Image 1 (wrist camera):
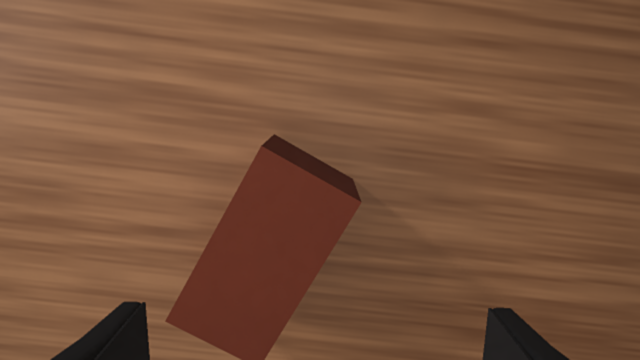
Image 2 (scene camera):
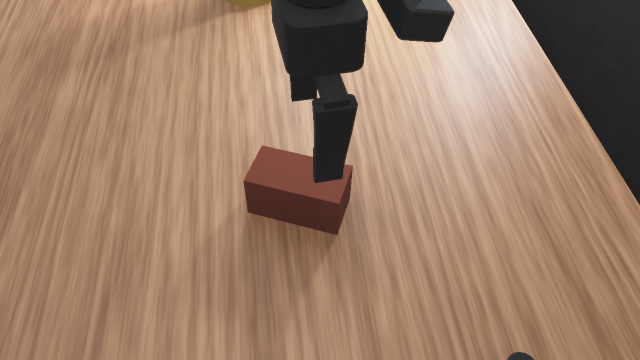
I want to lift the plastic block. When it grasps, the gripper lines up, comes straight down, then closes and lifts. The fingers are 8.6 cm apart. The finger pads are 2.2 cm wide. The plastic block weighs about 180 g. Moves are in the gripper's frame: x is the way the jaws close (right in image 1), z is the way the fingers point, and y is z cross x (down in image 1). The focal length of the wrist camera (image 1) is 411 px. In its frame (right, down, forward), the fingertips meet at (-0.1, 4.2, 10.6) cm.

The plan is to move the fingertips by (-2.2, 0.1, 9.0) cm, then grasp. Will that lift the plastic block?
Yes

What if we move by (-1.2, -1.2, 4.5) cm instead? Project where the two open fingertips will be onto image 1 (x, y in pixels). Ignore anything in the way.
(164, 236) and (404, 240)
